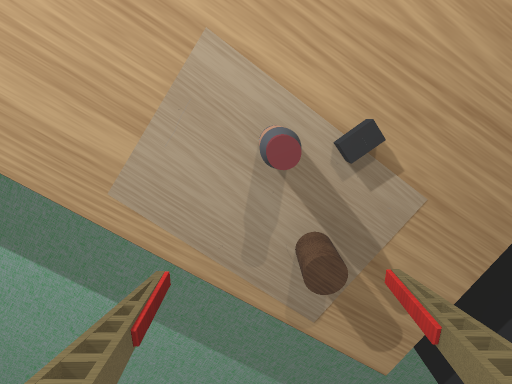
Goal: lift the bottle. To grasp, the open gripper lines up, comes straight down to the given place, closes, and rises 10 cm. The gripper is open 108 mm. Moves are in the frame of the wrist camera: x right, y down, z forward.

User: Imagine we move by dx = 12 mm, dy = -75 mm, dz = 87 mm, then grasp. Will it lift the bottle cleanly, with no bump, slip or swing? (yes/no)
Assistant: yes
